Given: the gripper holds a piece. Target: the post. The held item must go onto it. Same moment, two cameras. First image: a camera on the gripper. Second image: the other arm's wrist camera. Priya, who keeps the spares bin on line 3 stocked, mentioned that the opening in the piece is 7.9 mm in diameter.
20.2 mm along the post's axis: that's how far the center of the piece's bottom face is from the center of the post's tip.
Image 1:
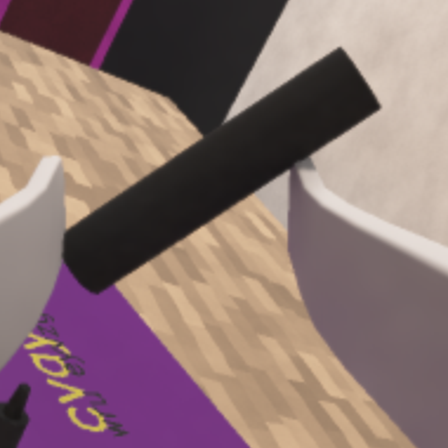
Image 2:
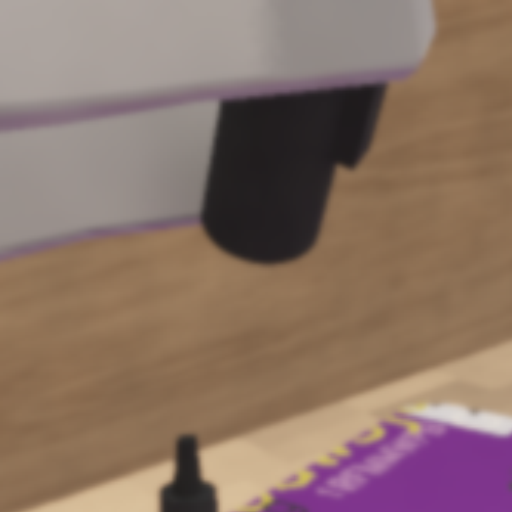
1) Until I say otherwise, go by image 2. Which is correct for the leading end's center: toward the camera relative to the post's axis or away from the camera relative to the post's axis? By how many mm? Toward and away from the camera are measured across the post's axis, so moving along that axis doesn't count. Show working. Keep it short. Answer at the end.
Image 2: leading end at [259, 224], post at [186, 437]
Image 1: leading end at [78, 264], post at [25, 386]
Let g be the gap along the axis, d the offset away from image 2's camera, and s the offset to the right in image 2
s ≈ 7.3 mm
In image 2 it looks 19.8 mm out along the axis: 0.93 g + 0.37 d - 0.01 s = 19.8
In image 1 it looks -1.2 mm across the axis (right is positive): -0.97 d + 0.25 s = -1.2
Solving: g = 20.1 mm, d = 3.1 mm
=> Away, 3.1 mm
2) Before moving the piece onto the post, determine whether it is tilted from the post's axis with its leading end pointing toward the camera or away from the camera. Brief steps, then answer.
If it were straight, the piece would be seen about 76° from end-on
It's seen about 50° from end-on
Its rear end leans 76 - 50 = 26° toward the camera, so its leading end points away from the camera
=> Away
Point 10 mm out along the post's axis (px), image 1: [49, 338]
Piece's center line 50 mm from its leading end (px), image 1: [340, 91]
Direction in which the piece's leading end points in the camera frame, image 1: [-0.82, 0.55, 0.16]
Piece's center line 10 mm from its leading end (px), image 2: [278, 136]
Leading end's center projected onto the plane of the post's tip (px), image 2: [258, 424]
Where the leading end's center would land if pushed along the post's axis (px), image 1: [29, 362]
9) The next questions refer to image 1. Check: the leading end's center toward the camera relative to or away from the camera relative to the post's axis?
Away
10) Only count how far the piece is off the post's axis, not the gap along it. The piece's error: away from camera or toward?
Away from the camera.
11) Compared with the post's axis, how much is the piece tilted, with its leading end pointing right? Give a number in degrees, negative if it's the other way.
-28
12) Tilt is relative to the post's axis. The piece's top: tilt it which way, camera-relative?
Toward the camera.
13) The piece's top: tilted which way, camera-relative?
Away from the camera.
